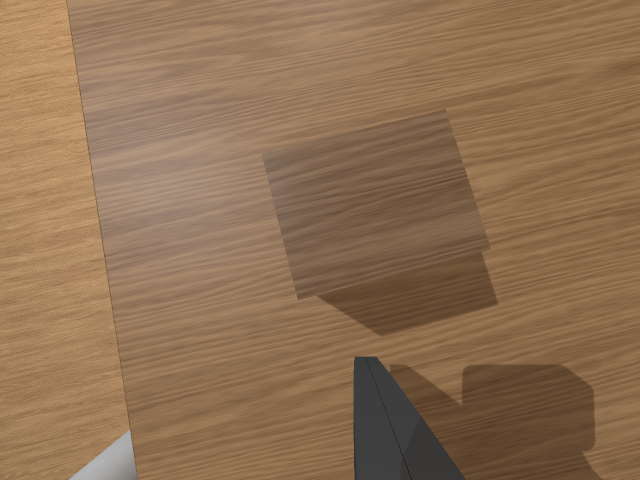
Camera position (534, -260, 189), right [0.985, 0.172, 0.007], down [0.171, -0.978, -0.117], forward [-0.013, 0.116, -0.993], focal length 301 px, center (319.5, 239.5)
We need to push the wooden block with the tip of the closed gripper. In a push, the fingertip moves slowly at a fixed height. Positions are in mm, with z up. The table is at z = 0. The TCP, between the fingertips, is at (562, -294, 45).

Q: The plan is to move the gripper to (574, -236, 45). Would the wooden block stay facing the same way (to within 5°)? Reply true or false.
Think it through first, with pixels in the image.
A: The push goes from (364, 360) to (406, 241).
In the image, it goes mostly up.
The center of mass is at (359, 220).
The push's line passes right of the center of mass.
Pushing up, right of the center of mass, turns it counterclockwise.
Answer: false
